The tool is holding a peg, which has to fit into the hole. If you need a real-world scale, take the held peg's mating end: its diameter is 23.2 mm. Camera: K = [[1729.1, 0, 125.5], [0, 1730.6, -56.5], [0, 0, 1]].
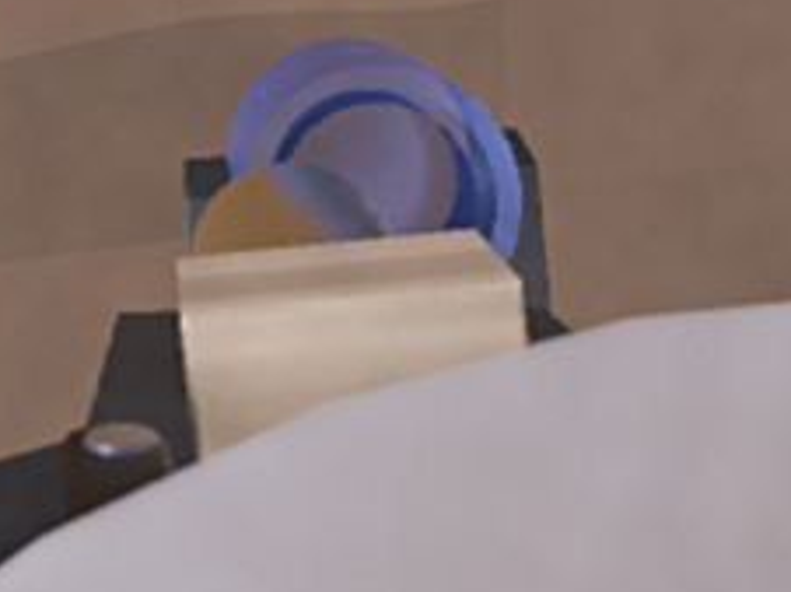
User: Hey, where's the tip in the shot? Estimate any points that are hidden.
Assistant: x=288, y=257

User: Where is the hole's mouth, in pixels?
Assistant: x=380, y=204

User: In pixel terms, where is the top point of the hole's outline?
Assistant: x=381, y=105

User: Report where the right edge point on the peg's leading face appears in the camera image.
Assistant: x=370, y=258

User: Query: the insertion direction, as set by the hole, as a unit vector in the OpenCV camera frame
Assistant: [0.01, -0.04, 1.00]

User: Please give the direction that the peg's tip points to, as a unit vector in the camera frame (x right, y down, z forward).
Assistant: [0.01, -0.04, 1.00]

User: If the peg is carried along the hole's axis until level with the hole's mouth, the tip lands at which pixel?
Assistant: x=285, y=249

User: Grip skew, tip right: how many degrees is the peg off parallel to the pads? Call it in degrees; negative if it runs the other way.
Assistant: 0

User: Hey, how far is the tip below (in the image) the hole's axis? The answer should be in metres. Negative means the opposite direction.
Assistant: 0.0055
